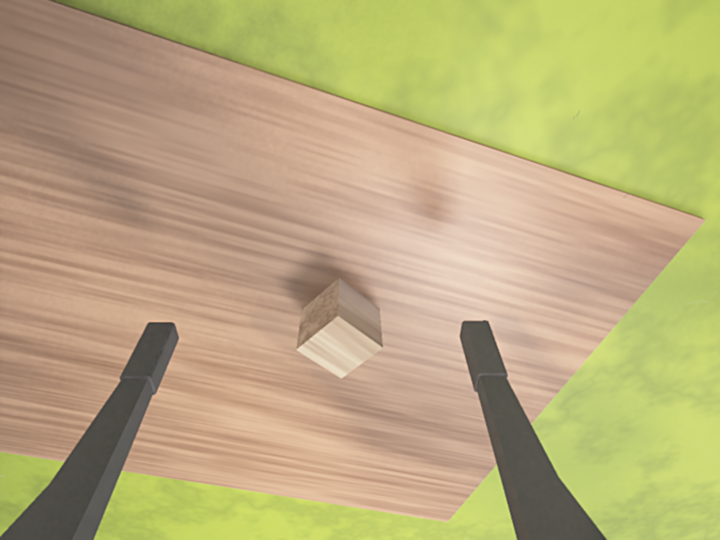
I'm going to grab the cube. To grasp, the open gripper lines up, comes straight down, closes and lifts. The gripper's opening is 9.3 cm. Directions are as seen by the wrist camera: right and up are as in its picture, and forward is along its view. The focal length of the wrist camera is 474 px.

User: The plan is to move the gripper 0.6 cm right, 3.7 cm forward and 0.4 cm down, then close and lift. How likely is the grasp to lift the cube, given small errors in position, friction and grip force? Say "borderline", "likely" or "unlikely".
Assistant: borderline

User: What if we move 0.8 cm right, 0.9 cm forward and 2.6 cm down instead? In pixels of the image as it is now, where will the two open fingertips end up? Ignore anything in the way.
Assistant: (211, 401) and (477, 398)

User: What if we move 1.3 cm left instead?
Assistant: (137, 330) and (420, 328)

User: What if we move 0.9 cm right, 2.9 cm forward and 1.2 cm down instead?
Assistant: (228, 352) and (466, 350)

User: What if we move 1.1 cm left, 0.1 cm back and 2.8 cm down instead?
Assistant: (142, 415) and (427, 412)
